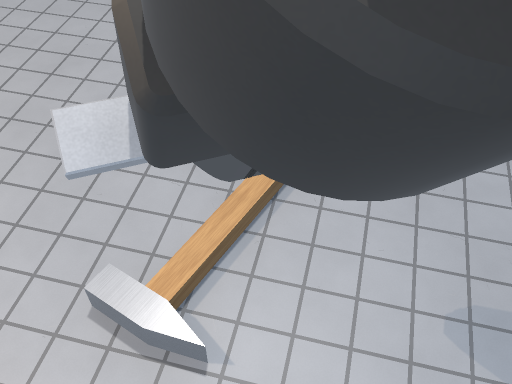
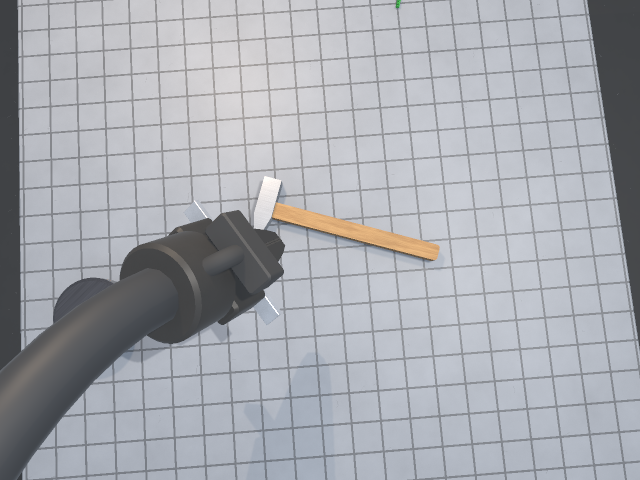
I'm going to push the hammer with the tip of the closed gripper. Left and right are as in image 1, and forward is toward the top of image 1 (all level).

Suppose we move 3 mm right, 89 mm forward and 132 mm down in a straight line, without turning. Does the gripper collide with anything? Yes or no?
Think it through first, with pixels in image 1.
Path of the gripper's tip: [243, 164] to [252, 209]
Height above the table: 127 mm to -5 mm
After 132 mm, a finger hits the hammer at [247, 212].
Answer: Yes
